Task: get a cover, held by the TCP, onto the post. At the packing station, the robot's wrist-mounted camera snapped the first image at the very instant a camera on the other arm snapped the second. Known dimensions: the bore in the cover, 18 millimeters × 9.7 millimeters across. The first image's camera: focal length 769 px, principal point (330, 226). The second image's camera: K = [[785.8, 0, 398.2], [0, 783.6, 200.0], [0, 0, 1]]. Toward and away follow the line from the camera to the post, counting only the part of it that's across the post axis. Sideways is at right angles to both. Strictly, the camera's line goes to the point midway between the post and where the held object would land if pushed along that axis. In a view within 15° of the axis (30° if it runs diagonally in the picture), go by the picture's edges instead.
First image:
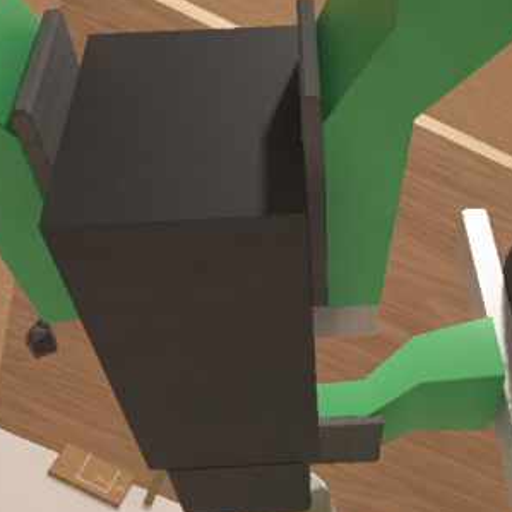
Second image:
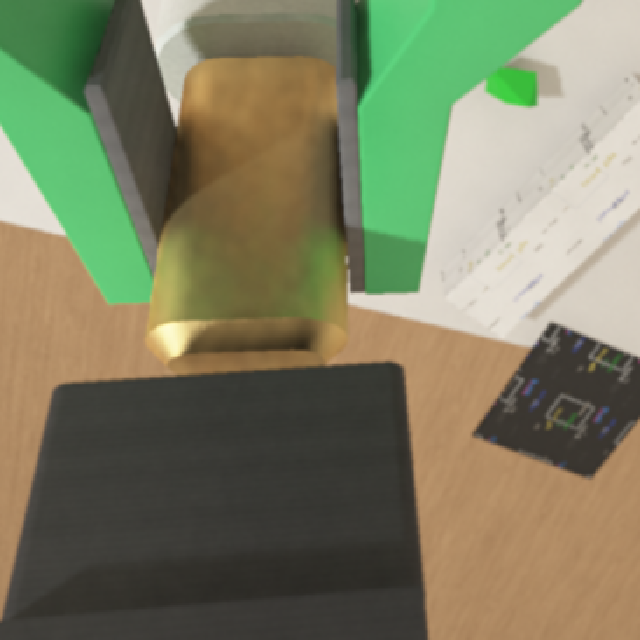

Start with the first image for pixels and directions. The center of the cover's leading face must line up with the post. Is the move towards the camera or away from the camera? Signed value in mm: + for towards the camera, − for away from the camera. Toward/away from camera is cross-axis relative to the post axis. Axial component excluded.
-0.2
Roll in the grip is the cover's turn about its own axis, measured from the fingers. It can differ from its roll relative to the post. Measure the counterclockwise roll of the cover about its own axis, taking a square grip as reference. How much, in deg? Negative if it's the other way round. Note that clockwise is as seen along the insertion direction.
0
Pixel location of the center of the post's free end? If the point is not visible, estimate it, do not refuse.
(256, 443)
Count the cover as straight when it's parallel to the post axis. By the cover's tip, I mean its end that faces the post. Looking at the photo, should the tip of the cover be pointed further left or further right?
It should be pointed further right.
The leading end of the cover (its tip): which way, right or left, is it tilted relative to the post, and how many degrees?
Left, 4°
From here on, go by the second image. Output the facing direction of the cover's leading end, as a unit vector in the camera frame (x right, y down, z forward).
[-0.08, -0.76, 0.64]
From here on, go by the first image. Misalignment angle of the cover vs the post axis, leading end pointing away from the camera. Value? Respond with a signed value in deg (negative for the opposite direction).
+4
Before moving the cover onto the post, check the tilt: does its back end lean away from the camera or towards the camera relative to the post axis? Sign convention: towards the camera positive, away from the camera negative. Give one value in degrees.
+4
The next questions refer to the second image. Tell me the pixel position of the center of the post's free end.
(246, 364)
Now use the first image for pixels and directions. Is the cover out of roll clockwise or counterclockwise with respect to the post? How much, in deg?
0°
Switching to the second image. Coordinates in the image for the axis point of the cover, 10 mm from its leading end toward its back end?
(239, 548)
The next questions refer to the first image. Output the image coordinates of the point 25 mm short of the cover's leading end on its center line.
(230, 337)
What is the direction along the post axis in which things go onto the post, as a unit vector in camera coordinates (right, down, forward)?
[0.11, 0.67, 0.73]
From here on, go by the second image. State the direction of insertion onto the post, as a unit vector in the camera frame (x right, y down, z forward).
[-0.05, -0.82, 0.57]
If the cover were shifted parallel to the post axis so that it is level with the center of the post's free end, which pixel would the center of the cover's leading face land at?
(249, 364)
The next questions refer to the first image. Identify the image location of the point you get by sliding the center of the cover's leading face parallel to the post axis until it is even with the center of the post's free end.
(255, 445)
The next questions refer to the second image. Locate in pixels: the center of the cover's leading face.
(245, 421)
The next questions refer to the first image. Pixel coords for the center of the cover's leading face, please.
(249, 429)
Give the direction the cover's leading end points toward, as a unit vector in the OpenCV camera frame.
[0.02, 0.66, 0.75]
